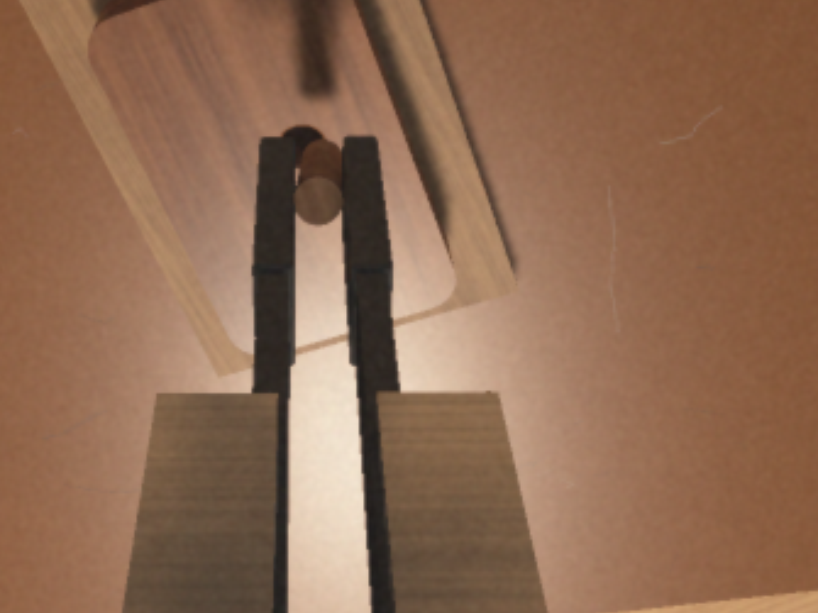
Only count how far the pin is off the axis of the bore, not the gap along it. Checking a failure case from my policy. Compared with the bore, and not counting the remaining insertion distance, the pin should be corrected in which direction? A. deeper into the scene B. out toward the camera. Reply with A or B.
A

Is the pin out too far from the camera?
No

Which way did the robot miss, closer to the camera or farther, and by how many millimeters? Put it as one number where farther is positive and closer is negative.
-2.4 mm

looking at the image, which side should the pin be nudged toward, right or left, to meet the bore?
left

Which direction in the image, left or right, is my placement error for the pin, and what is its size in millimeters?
Right, 4.0 mm

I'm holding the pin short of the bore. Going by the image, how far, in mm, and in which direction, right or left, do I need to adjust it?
4.0 mm, left

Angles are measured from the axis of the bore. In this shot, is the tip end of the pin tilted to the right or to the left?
It's tilted to the right.

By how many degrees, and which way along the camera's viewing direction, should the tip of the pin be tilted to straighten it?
19° toward the camera

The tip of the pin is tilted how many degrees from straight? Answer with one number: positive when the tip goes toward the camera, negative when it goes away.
-19°

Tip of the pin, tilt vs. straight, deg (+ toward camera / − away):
-19°
